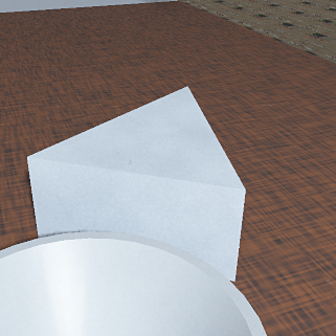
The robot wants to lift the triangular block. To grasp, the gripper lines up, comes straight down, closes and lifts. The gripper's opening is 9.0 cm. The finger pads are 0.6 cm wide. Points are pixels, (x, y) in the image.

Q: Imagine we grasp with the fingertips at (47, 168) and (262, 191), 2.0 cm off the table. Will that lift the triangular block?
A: Yes
